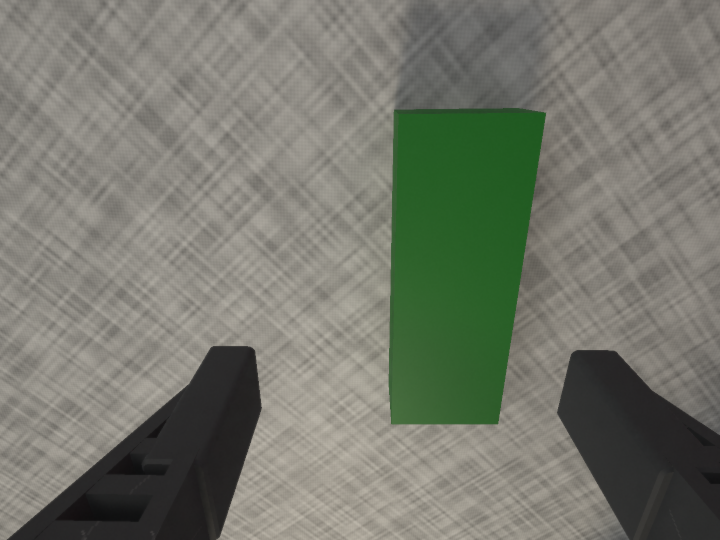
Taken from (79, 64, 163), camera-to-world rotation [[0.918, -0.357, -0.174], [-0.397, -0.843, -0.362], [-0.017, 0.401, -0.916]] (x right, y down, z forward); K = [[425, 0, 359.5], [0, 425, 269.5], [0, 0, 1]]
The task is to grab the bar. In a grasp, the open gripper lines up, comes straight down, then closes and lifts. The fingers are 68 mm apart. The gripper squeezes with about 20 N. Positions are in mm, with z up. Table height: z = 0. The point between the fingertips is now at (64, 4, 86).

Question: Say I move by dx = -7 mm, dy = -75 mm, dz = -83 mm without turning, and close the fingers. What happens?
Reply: It's held firmly, and lifts cleanly.

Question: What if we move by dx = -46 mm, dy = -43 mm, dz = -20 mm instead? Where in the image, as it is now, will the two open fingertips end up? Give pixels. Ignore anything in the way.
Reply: (212, 485) and (423, 488)
